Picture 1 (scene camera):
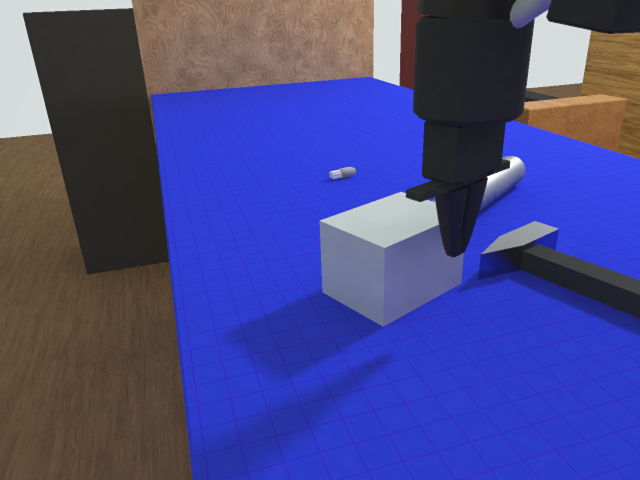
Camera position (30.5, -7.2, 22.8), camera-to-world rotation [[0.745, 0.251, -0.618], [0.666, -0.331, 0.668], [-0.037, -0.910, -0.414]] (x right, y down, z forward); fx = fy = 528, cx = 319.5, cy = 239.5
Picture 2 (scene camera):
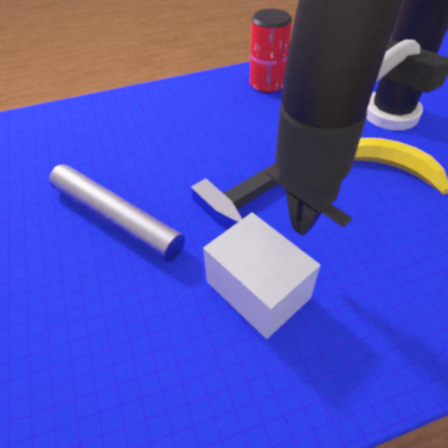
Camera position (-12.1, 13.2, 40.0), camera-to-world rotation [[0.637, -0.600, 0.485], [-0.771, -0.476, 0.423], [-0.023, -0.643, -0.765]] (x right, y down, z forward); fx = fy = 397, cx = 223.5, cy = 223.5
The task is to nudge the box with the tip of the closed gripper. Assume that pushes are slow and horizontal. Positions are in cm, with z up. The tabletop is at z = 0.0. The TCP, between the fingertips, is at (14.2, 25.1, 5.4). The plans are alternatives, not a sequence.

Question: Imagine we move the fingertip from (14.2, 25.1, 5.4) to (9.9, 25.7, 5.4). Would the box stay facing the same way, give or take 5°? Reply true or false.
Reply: true

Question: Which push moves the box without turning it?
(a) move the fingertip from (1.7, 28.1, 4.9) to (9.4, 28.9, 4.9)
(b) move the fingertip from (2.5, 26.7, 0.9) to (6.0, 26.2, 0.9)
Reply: (b)

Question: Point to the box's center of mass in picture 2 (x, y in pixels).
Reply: (259, 273)

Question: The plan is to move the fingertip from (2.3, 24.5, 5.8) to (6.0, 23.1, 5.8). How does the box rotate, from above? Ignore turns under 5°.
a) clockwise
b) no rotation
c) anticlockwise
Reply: c

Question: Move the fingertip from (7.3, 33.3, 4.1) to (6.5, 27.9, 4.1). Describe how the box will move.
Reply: It slides, and turns counterclockwise by about 15° (seen from above).

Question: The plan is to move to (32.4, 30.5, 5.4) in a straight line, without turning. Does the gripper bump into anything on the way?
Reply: No

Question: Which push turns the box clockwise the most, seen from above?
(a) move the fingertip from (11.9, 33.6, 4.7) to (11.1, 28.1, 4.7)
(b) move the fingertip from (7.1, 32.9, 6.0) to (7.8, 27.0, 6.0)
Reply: (a)

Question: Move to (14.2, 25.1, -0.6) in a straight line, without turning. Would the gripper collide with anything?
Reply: Yes

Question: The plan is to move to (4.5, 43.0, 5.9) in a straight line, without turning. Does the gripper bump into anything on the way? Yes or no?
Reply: Yes
